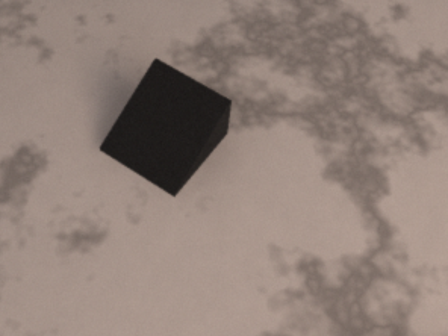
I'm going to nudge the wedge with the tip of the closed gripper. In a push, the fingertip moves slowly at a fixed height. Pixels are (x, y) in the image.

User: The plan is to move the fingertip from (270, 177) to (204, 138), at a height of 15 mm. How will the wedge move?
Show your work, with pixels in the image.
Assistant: In the image, it goes mostly left.
The center of mass is at (172, 122).
The push's line passes through the center of mass.
Pushing left, through the center of mass, slides it with almost no turn.
Answer: It slides along with almost no turn.
